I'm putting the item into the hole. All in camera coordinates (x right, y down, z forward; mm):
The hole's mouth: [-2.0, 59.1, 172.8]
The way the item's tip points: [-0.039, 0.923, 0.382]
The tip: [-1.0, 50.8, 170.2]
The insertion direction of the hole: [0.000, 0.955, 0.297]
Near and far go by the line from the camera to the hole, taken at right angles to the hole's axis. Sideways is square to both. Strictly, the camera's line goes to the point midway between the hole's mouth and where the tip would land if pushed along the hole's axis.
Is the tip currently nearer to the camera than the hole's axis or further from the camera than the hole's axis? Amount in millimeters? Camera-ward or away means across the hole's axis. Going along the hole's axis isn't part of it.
nearer, 0.1 mm
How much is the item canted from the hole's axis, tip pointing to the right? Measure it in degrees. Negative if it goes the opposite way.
-2
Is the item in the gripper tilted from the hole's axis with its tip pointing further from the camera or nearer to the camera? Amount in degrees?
further, 5°
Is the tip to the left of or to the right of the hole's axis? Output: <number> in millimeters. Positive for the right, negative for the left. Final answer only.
1.0
